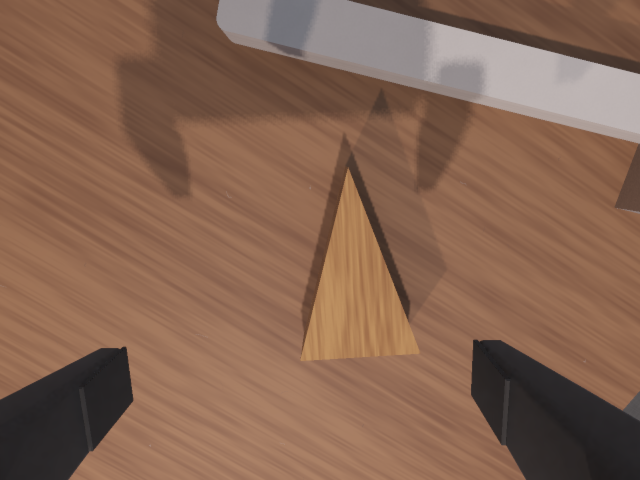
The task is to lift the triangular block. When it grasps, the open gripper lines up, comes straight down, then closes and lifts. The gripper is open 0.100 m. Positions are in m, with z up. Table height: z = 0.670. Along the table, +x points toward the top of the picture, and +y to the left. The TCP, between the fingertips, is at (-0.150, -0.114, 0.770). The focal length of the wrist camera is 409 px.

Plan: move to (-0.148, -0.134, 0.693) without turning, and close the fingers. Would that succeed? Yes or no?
Yes
